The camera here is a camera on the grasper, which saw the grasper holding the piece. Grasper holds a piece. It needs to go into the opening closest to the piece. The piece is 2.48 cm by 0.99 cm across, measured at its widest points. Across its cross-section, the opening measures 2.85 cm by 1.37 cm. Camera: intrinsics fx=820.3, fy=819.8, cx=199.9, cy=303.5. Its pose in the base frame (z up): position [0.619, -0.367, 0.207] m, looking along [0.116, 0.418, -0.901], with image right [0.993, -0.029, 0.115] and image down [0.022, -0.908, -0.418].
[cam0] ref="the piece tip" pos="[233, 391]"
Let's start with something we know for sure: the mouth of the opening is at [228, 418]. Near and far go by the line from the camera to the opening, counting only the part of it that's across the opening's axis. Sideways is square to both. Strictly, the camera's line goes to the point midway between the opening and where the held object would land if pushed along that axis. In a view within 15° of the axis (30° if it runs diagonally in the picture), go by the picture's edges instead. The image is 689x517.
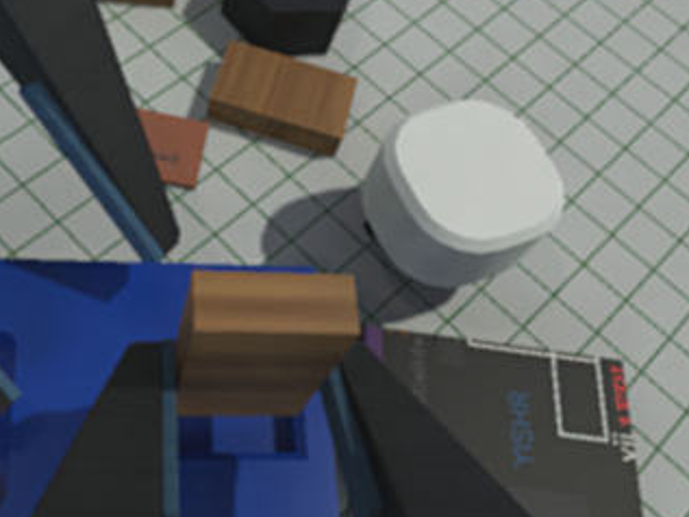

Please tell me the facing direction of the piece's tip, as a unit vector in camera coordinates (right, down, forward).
[-0.12, 0.41, 0.90]
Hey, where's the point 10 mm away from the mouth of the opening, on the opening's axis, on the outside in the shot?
[236, 403]
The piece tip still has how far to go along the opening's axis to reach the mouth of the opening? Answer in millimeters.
13.6 mm
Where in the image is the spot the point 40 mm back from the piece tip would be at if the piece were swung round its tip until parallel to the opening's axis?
[273, 306]
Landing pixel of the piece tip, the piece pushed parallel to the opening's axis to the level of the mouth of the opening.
[223, 412]
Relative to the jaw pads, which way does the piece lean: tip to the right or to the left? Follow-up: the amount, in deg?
left, 5°
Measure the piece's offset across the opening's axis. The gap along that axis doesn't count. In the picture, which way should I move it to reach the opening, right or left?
right
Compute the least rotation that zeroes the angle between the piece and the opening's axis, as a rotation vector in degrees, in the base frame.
[0, 0, 0]
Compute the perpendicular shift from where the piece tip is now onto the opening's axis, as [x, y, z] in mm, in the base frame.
[1.1, -1.3, 0.0]
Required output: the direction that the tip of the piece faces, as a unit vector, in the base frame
[0.00, 0.01, -1.00]
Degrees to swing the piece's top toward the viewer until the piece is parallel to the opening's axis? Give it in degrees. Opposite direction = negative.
0
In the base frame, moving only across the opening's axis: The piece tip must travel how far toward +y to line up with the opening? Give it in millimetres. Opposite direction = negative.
-1.3
